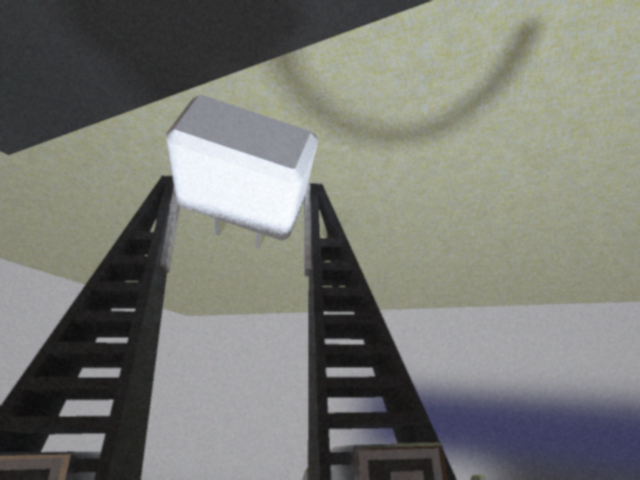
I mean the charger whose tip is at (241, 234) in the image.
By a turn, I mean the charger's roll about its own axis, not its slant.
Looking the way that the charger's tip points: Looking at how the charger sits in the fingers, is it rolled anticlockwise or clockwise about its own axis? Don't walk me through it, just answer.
Clockwise
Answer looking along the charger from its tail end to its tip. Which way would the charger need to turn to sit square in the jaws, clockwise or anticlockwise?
Anticlockwise
